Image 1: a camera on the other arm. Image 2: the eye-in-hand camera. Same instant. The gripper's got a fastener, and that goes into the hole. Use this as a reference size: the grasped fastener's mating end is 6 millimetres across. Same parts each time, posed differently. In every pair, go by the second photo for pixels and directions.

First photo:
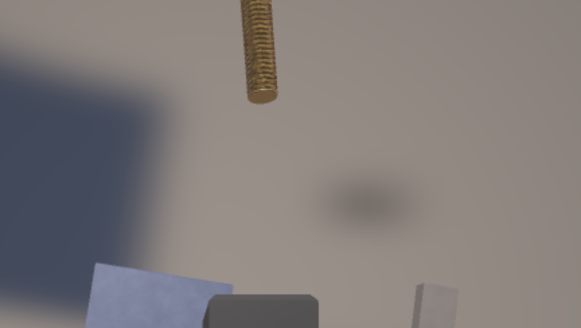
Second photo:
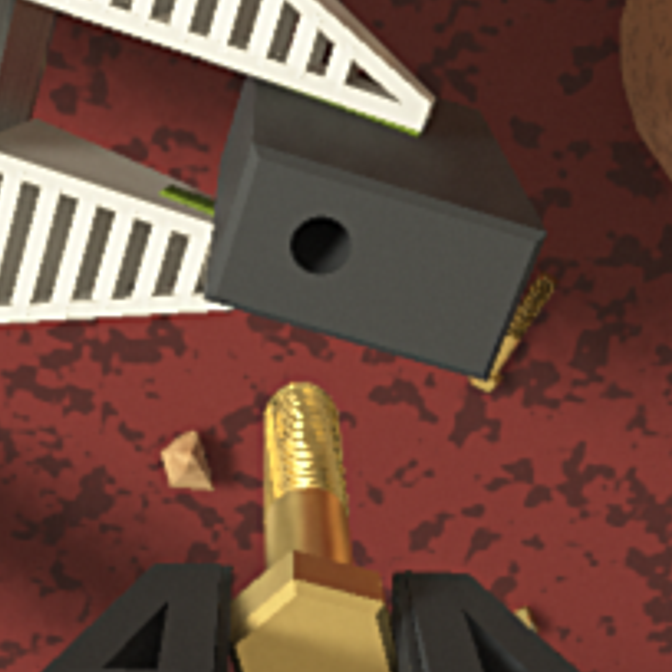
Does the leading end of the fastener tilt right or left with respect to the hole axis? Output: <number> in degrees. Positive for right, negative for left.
0

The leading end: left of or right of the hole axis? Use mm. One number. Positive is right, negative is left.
-2.9

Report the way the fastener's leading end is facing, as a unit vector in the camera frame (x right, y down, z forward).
[-0.03, -0.32, 0.95]

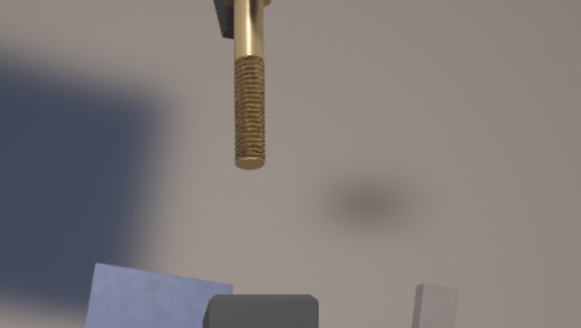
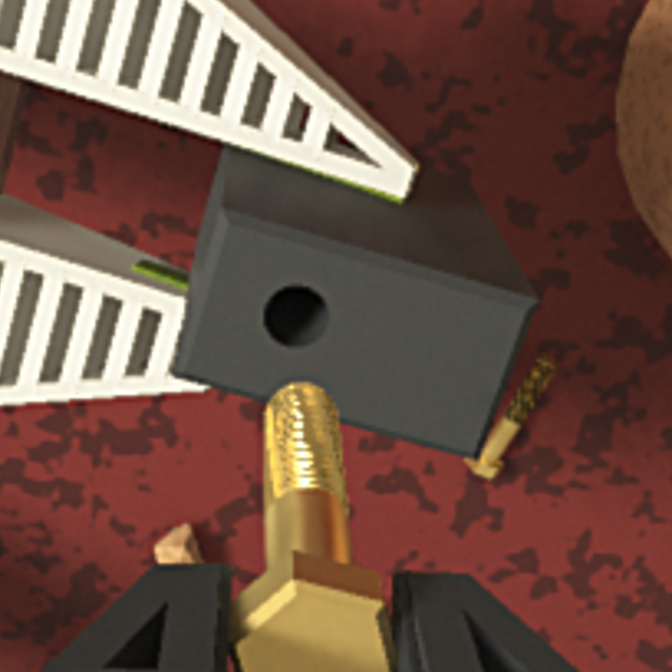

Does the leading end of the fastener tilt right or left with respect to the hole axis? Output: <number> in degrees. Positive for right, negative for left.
0

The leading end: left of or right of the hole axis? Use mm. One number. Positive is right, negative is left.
0.0

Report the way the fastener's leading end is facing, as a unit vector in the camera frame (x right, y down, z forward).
[-0.03, -0.32, 0.95]
